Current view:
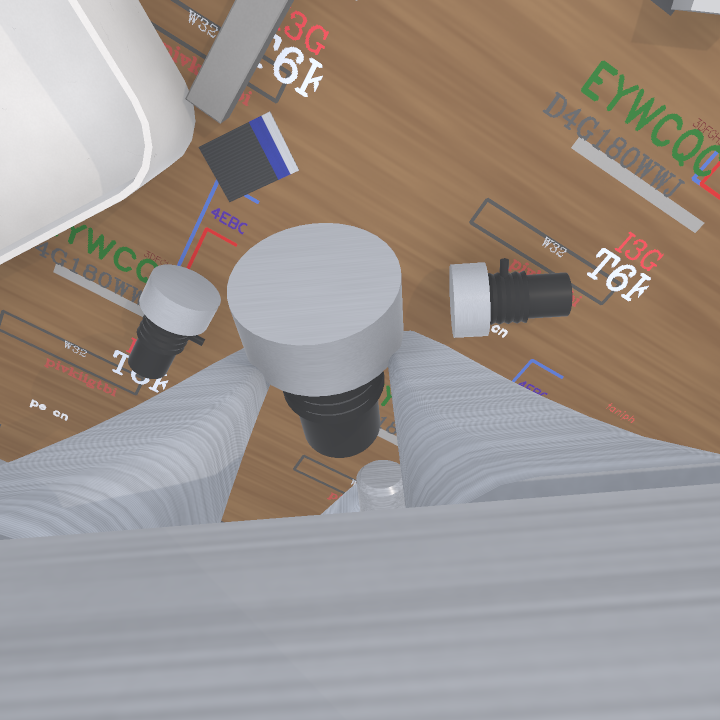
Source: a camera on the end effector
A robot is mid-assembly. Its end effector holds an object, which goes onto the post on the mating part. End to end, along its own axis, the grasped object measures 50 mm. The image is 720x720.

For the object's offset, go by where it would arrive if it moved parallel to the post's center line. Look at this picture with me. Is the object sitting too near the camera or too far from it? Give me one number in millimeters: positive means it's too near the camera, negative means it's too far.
-9.3 mm
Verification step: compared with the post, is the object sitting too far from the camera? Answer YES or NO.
YES
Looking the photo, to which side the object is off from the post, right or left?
Left
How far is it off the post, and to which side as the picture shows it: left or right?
8.3 mm to the left
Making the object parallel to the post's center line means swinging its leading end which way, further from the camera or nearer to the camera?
Nearer
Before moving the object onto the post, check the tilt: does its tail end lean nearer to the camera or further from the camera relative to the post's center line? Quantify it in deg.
Nearer, 18.8 degrees
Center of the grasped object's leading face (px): [342, 424]
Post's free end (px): [381, 473]
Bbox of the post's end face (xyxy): [361, 459, 402, 488]
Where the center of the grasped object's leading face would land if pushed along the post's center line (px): [345, 452]
